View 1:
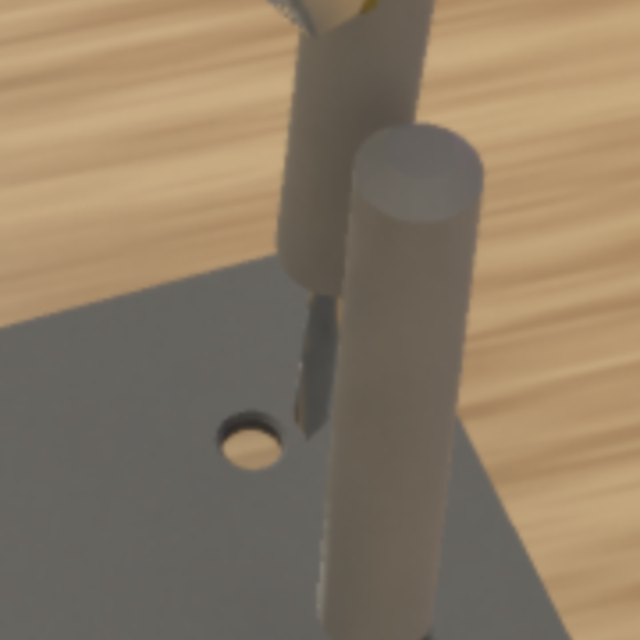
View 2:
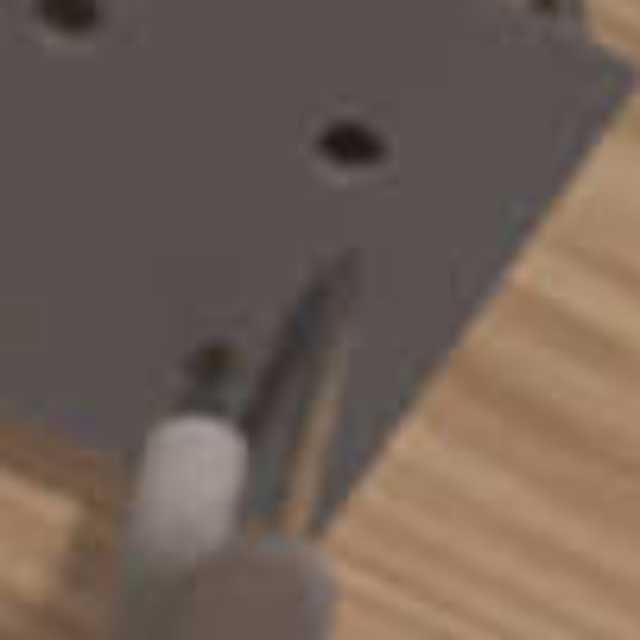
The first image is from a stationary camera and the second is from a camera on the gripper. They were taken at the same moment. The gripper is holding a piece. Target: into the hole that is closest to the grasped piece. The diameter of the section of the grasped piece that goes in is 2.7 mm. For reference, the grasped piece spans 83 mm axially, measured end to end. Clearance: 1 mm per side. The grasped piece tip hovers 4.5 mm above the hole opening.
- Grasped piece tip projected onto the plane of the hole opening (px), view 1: x=304, y=472
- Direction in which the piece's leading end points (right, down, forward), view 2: [0.16, -0.51, 0.84]
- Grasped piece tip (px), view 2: x=352, y=242
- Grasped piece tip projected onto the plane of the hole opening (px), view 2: x=355, y=207
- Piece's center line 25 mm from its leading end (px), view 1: x=329, y=283
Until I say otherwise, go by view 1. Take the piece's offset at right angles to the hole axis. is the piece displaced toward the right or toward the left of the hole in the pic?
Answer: toward the right
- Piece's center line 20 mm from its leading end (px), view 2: x=305, y=445
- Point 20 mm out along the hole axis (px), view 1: x=261, y=283
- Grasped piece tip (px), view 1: x=307, y=438
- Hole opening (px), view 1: x=252, y=440
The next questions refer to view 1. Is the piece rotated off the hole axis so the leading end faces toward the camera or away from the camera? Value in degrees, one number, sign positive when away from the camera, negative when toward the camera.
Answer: 10
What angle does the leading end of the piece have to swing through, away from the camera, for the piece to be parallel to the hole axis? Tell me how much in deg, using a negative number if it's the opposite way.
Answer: -10
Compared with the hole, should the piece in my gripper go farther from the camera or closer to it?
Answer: It should go farther from the camera.
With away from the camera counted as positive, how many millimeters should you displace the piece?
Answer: 3 mm
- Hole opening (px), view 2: x=349, y=153
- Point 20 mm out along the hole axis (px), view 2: x=334, y=316
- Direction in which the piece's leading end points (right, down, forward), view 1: [0.01, 0.56, 0.83]
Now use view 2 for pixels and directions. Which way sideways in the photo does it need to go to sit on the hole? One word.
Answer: left
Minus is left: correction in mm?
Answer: -1 mm
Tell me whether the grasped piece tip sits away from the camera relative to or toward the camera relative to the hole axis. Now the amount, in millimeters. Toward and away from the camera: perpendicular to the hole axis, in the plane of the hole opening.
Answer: Away, 5 mm
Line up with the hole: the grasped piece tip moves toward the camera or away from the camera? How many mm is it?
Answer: Toward, 5 mm
